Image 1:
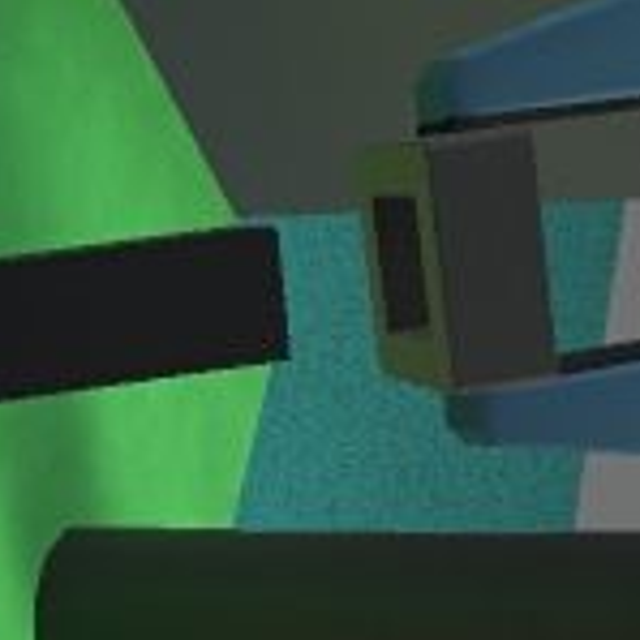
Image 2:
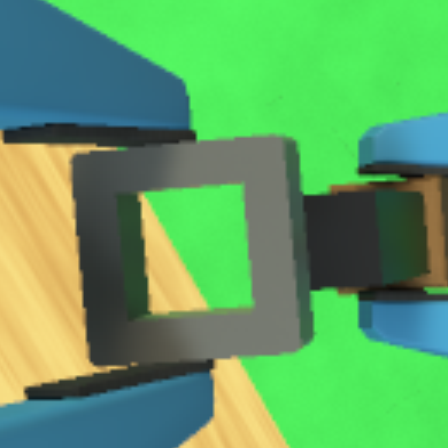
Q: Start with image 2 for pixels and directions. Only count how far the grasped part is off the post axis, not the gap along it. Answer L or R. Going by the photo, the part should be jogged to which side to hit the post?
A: R
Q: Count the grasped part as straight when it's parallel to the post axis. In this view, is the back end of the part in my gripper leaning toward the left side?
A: No
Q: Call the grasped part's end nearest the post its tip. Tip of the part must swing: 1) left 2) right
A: 2
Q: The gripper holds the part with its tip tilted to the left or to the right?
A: The tip is tilted to the left.
